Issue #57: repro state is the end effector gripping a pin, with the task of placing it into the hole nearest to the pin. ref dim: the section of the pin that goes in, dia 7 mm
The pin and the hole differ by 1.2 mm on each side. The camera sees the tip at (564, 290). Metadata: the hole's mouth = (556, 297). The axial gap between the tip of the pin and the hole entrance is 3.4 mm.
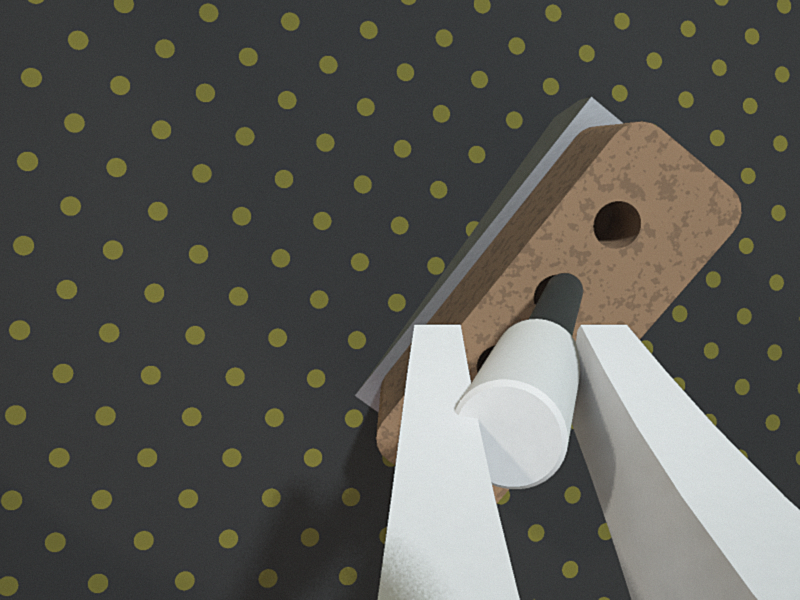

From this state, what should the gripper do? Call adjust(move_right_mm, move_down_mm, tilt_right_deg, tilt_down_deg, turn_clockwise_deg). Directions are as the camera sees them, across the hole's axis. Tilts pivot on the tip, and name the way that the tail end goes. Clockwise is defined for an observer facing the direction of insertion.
adjust(-0.6, 2.1, 17, 1, 0)
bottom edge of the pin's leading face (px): (563, 308)
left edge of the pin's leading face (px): (546, 289)
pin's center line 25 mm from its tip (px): (553, 320)
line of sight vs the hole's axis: 18°
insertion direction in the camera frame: [0.00, -0.22, 0.98]
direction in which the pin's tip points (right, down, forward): [0.30, -0.20, 0.93]
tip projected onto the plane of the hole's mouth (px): (560, 287)
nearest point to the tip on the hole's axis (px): (560, 301)
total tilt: 17°
